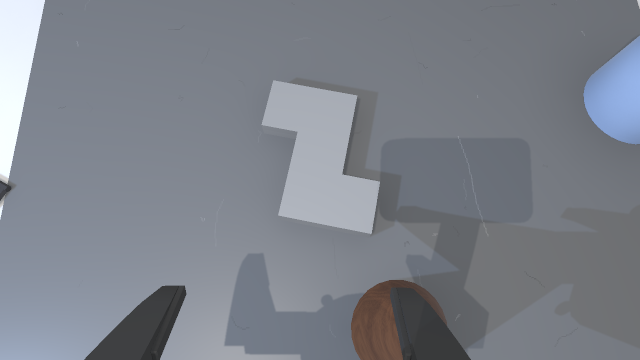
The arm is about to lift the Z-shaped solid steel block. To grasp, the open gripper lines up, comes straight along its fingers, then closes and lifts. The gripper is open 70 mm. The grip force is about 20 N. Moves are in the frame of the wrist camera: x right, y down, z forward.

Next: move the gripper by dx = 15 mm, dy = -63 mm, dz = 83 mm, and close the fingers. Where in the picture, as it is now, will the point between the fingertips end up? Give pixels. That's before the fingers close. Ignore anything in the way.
[327, 135]

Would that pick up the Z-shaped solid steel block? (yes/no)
no

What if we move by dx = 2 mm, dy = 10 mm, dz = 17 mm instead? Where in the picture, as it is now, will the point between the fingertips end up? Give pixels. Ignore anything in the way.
[298, 303]

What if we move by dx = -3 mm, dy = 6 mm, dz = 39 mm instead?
[288, 278]
